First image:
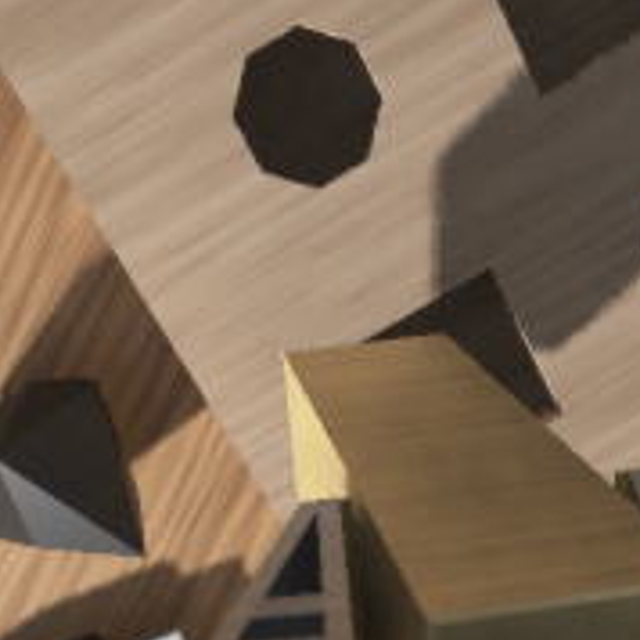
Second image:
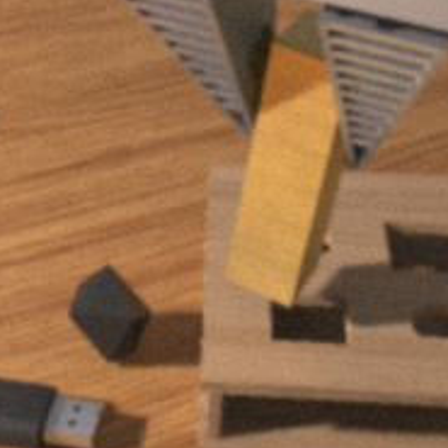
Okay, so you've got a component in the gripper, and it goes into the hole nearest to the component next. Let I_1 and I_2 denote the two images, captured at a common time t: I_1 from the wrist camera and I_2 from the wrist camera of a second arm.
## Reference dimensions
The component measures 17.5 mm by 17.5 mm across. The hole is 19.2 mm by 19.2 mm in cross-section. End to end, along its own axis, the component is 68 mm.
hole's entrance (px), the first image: (454, 383)
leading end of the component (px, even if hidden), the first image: (369, 421)
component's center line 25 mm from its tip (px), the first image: (419, 497)
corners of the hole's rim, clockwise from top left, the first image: (342, 352), (490, 267), (563, 413), (421, 492)
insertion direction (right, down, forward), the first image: [-0.06, -0.39, 0.92]
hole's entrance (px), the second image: (309, 318)
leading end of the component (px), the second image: (271, 274)
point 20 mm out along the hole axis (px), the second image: (317, 251)
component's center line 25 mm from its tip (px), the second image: (290, 194)
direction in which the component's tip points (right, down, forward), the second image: [-0.12, 0.76, 0.64]
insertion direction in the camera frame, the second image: [-0.03, 0.83, 0.56]
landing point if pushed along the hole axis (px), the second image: (268, 307)
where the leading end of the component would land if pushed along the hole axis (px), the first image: (364, 400)
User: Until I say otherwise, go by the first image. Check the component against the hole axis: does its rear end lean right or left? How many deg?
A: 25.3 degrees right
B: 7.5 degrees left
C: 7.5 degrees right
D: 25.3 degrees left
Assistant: C
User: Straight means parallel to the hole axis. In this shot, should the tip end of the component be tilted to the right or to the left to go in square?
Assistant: It should be tilted to the right.
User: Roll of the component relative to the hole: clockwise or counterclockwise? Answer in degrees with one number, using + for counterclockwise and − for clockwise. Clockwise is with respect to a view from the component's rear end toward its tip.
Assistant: -24.6
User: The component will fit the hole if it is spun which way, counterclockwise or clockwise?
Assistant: counterclockwise
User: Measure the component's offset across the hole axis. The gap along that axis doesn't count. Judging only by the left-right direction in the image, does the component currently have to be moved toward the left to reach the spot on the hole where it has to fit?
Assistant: No
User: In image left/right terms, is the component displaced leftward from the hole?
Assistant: Yes
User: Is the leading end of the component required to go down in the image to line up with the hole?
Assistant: no
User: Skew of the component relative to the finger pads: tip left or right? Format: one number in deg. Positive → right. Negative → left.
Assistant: -7.3
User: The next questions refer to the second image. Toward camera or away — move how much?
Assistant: 2.5 mm toward the camera.
